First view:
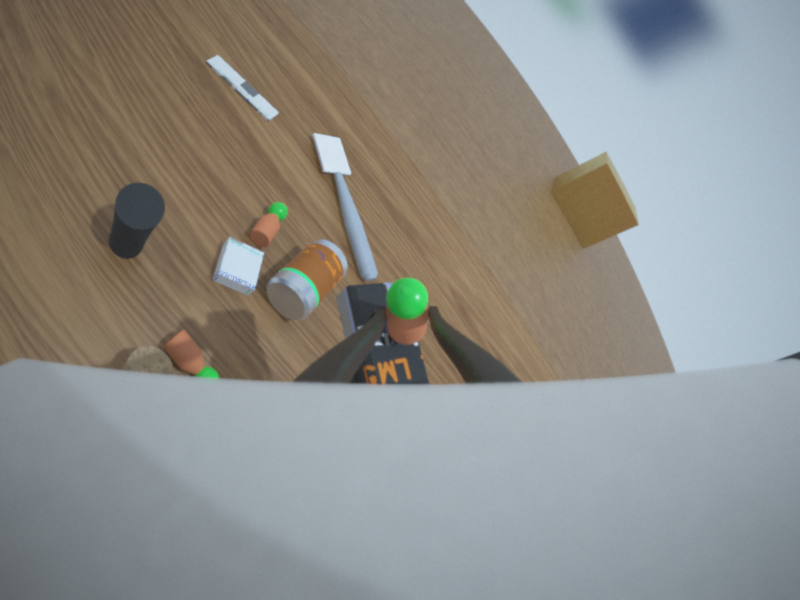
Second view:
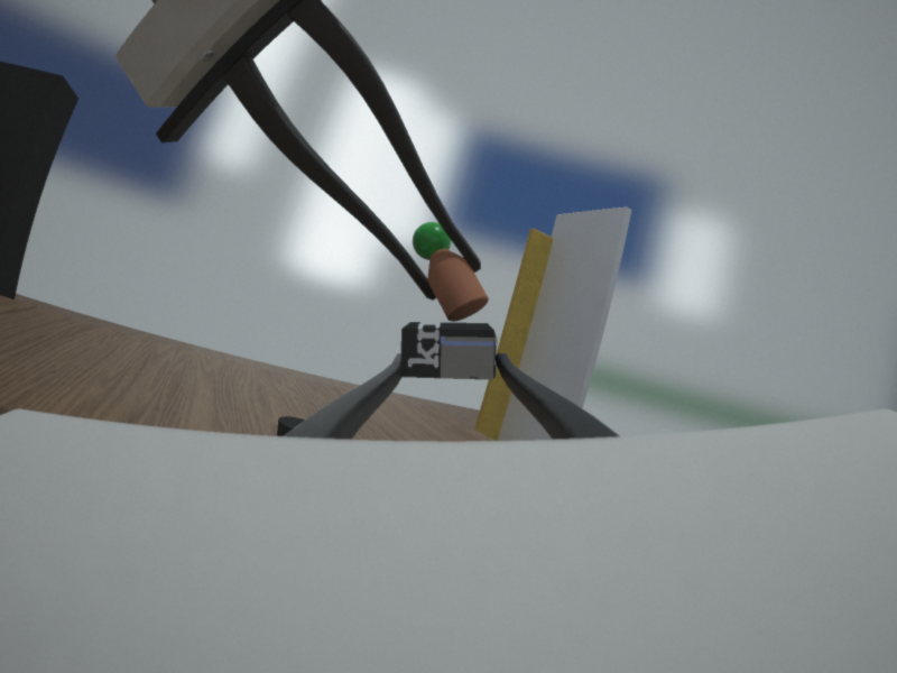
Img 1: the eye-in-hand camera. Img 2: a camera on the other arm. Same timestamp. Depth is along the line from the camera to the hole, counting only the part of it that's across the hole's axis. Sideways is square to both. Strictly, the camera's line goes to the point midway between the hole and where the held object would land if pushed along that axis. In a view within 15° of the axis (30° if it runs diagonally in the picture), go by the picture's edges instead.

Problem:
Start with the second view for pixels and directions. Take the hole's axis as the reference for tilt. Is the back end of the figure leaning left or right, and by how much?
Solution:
Left, 28°
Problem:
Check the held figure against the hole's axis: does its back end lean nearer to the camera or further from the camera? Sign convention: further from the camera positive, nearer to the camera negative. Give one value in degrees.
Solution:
12
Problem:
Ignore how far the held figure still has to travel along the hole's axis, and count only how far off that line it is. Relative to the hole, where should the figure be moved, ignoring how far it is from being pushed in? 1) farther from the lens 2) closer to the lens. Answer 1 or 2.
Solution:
1
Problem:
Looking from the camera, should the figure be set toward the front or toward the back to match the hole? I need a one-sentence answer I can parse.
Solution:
It should be set toward the back.
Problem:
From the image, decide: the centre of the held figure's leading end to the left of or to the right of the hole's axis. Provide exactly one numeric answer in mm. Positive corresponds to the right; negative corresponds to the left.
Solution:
5.2
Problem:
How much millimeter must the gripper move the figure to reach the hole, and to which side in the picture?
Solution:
5.2 mm to the left
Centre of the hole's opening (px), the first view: (386, 326)
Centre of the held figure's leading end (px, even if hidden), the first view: (407, 326)
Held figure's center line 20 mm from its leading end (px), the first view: (407, 308)
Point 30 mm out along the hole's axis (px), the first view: (427, 302)
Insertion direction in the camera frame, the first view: [-0.50, 0.33, 0.80]
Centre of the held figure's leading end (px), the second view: (469, 310)
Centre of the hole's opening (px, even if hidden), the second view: (453, 328)
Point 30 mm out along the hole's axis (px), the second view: (455, 242)
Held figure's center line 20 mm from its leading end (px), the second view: (442, 261)
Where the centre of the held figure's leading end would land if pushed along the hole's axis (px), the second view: (468, 328)
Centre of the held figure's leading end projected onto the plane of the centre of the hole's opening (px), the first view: (399, 330)
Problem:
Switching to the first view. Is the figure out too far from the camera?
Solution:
Yes
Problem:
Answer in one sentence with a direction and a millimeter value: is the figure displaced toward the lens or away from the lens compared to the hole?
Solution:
It is displaced 4.4 mm away from the lens.
